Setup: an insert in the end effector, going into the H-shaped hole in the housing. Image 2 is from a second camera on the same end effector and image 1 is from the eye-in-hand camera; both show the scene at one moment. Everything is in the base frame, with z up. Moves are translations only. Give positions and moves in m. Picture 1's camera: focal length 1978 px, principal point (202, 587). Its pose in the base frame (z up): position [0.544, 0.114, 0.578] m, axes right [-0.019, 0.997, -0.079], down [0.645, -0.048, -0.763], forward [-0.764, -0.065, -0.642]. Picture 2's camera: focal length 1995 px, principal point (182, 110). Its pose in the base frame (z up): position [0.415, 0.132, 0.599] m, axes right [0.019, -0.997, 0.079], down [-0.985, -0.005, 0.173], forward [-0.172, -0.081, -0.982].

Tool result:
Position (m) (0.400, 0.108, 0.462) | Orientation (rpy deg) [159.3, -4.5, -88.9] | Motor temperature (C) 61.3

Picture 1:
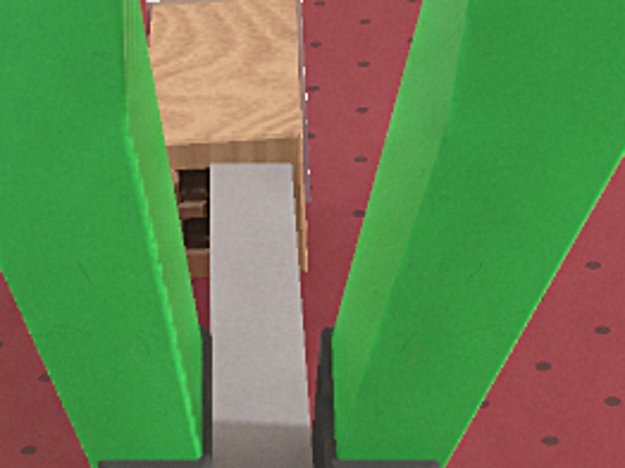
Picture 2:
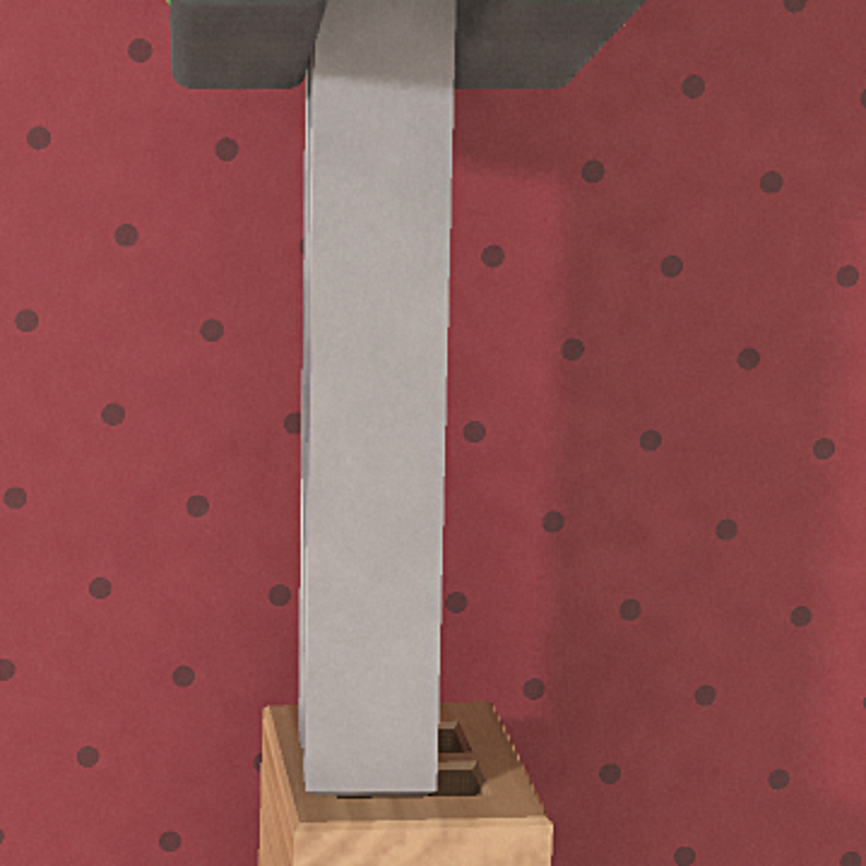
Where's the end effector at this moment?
(0.400, 0.108, 0.462)
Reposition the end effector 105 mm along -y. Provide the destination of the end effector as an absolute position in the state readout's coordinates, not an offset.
(0.400, 0.003, 0.462)
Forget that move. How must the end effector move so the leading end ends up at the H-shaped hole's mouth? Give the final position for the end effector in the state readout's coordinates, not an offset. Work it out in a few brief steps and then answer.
Now at (0.400, 0.108, 0.462)
Move by (0.000, -0.003, -0.002)
x: 0.400 + 0.000 = 0.400
y: 0.108 - 0.003 = 0.105
z: 0.462 - 0.002 = 0.460
Final answer: (0.400, 0.105, 0.460)
